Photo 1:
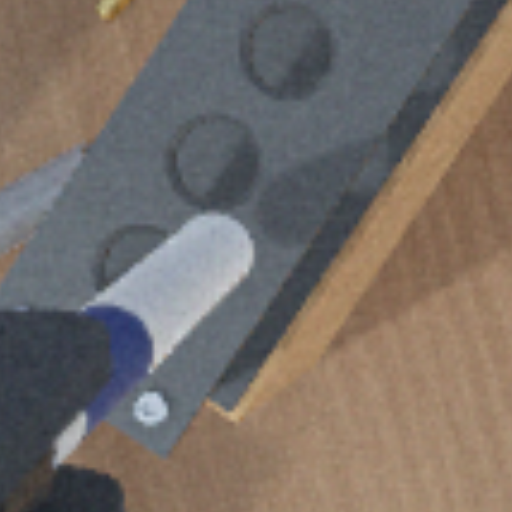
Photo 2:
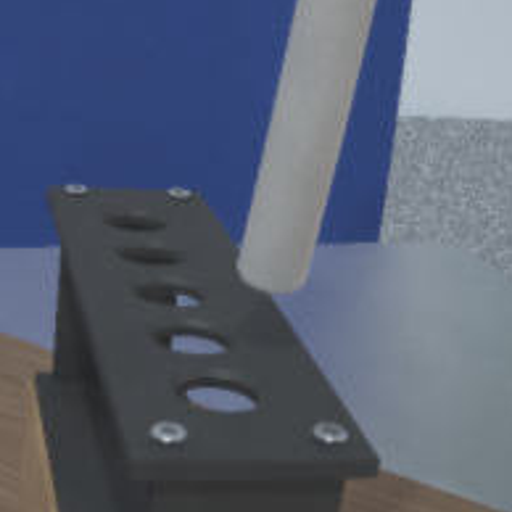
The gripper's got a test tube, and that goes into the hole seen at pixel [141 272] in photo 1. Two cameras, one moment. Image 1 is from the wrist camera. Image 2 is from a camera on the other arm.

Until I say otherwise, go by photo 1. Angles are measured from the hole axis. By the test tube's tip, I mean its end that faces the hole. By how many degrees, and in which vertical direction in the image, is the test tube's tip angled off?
9.4° up
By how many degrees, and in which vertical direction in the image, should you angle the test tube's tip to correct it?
9.4° down
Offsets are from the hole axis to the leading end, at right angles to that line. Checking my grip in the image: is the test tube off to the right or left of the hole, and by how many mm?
Right, 13.7 mm
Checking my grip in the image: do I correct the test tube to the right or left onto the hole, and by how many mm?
Left, 13.7 mm
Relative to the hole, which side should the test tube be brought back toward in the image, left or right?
Left
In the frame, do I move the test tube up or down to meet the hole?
down
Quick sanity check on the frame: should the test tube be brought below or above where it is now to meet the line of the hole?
Below
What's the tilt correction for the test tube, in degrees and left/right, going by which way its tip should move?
2.2° left
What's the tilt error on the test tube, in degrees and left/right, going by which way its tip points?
2.2° right
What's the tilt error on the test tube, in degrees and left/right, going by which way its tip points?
2.2° right
